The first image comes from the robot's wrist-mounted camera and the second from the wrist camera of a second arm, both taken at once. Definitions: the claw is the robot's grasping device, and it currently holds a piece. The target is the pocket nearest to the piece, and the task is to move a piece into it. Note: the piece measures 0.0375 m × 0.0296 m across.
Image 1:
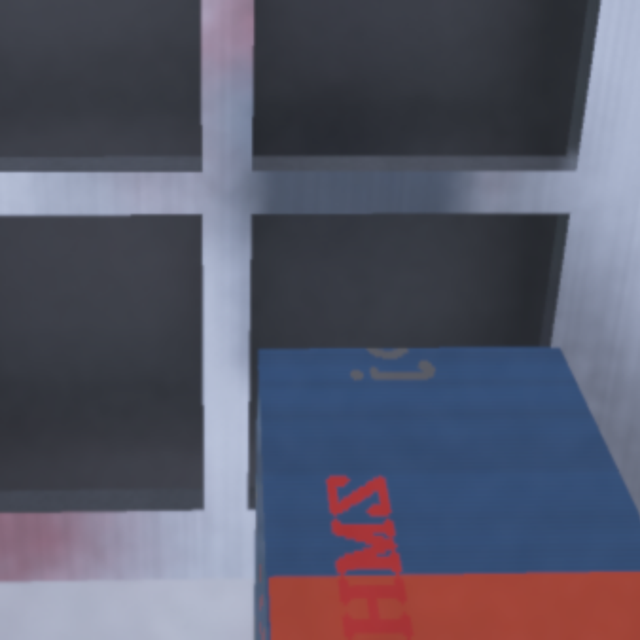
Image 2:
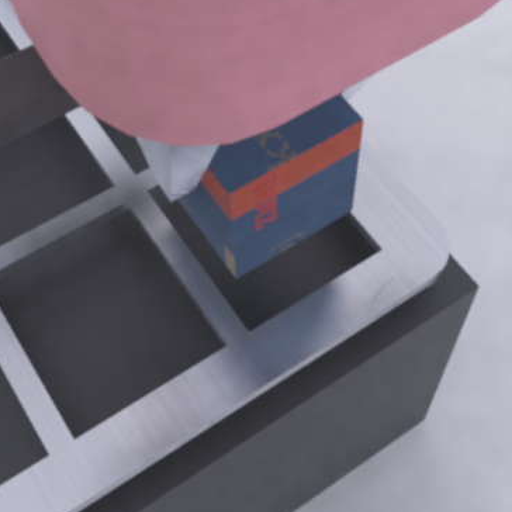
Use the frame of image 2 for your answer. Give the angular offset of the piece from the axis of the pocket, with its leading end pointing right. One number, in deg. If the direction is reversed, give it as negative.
0

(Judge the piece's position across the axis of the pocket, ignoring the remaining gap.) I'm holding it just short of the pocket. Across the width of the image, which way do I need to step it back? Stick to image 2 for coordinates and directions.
To the right.

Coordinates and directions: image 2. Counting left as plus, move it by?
-3 mm

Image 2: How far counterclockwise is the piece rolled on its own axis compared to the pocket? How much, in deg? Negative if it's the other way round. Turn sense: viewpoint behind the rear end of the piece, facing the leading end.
0

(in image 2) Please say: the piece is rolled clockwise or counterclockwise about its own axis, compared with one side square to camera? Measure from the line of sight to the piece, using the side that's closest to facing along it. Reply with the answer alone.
Counterclockwise

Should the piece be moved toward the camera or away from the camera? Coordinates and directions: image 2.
away from the camera

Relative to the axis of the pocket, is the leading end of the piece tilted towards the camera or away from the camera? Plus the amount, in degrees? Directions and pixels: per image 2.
0°
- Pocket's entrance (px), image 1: (399, 370)
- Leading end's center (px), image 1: (397, 493)
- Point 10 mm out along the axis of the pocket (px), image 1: (414, 436)
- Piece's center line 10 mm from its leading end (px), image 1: (415, 587)
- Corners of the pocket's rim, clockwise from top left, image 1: (251, 213), (570, 212), (527, 505), (247, 509)
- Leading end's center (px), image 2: (246, 182)
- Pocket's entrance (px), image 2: (262, 219)
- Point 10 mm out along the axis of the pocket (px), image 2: (261, 196)
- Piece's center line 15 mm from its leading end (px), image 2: (244, 141)
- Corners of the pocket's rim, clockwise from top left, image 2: (146, 190), (274, 122), (382, 249), (248, 332)
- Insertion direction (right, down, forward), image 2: [-0.01, 0.53, 0.85]
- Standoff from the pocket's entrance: 18 mm
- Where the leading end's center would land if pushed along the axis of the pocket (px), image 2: (249, 224)
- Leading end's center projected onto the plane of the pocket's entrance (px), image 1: (372, 366)
